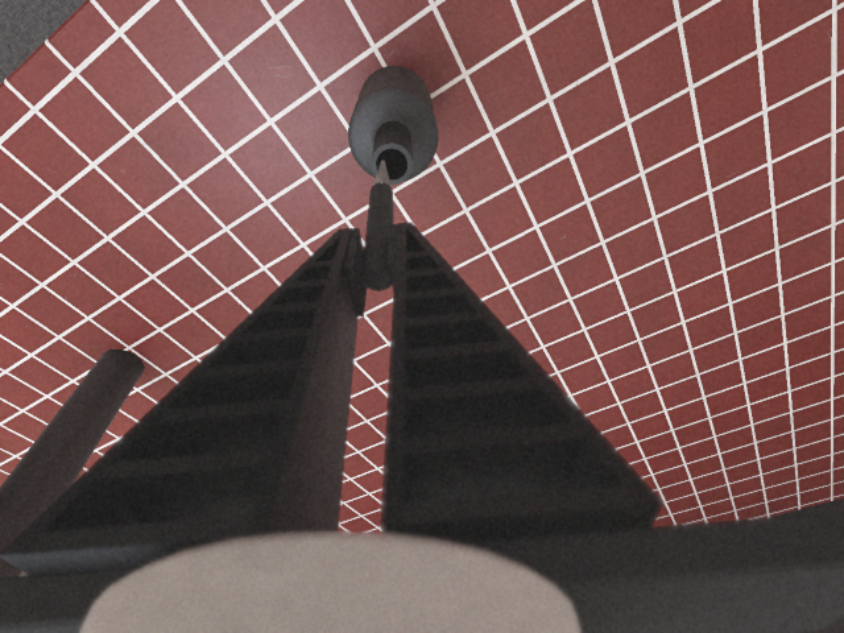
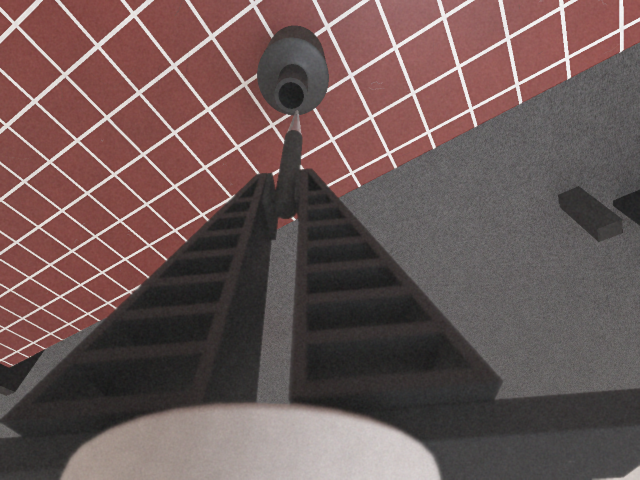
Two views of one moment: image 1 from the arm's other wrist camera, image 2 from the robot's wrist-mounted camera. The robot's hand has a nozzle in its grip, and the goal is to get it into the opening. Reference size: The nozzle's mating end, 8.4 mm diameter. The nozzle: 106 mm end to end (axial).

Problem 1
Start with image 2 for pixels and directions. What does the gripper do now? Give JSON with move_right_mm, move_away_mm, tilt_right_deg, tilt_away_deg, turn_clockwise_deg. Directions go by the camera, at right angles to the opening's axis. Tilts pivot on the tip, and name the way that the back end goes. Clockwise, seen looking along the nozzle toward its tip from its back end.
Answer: {"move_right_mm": -4.5, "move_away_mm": -5.2, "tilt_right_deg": 1, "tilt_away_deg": -2, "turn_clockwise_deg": 0}
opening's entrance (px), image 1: (391, 164)
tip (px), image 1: (383, 161)
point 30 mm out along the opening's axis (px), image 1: (390, 187)
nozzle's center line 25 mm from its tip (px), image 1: (382, 180)
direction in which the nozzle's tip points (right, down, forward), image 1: [-0.06, -0.59, 0.80]
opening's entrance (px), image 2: (291, 95)
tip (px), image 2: (297, 111)
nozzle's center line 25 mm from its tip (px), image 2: (295, 126)
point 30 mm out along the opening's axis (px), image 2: (289, 110)
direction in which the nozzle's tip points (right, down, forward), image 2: [-0.01, -0.64, 0.77]
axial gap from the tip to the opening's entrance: 12.7 mm
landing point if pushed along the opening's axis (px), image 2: (297, 105)
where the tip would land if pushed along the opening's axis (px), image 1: (383, 153)
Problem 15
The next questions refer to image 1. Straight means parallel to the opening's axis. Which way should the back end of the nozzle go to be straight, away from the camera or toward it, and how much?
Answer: Away from the camera, 1.9 degrees.
